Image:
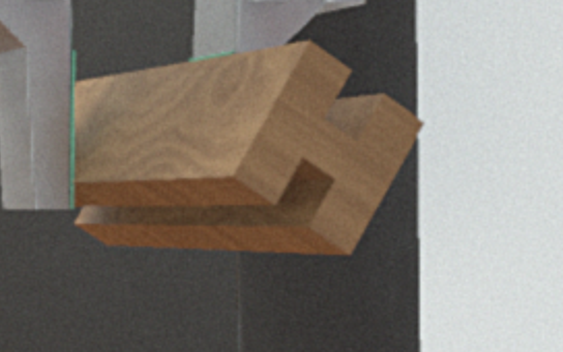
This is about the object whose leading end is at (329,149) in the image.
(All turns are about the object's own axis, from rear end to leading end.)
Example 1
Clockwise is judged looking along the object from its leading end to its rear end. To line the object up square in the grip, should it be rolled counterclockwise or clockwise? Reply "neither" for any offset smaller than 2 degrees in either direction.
Counterclockwise
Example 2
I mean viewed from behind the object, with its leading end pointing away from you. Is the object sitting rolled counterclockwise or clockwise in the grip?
Counterclockwise
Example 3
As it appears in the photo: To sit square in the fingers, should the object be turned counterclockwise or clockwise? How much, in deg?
Counterclockwise, 31 degrees
